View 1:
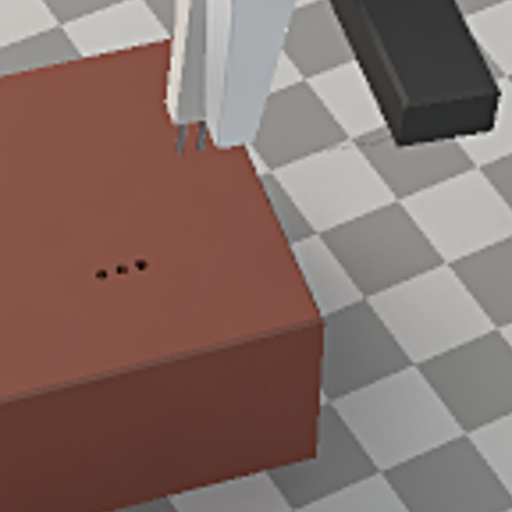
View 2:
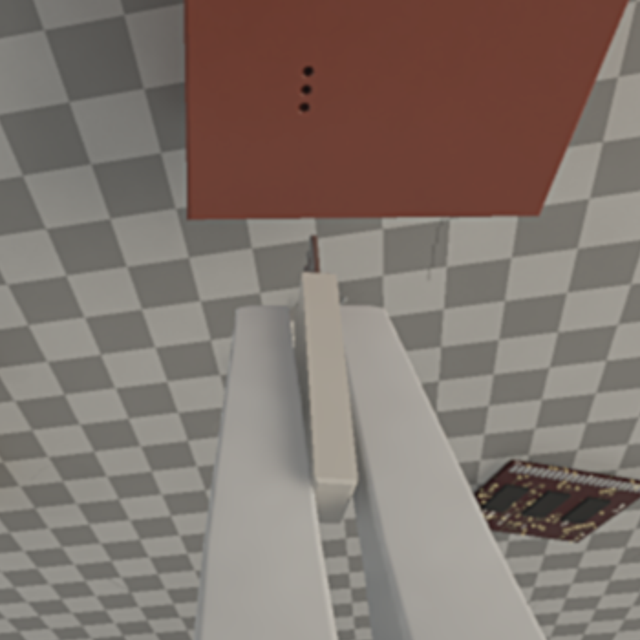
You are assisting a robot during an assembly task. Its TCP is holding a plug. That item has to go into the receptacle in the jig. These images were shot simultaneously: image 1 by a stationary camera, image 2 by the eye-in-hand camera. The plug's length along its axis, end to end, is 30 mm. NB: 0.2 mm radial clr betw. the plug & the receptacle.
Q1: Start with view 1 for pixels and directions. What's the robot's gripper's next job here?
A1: Swing the plug's rear end 5.1 deg to the left and 2.4 deg away from the viewer, pivoting on its tip. Shift the plug 10 mm to the left and 2 mm toward the viewer. Then guide it straight in.
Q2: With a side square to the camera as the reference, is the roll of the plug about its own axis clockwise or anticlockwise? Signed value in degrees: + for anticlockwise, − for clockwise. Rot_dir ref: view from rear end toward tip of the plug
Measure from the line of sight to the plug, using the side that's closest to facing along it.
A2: 23.1
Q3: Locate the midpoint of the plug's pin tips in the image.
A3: [199, 147]
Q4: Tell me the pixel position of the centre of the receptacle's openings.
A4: [121, 269]
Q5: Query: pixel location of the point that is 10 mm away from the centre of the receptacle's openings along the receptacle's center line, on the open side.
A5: [119, 215]
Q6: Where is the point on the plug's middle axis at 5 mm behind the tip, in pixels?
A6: [203, 120]
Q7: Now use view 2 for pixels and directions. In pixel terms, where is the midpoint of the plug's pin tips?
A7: [310, 253]
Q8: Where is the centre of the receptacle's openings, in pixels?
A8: [306, 90]
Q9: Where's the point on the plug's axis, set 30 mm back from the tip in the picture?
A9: [328, 499]
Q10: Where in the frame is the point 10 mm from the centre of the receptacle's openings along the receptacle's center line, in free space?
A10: [316, 133]
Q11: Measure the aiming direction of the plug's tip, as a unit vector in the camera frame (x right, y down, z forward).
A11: [0.05, -0.74, 0.67]
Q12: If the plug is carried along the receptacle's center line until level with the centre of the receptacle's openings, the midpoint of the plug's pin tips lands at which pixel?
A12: [292, 156]
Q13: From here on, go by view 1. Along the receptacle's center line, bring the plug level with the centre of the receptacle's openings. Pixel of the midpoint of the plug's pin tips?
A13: [199, 255]
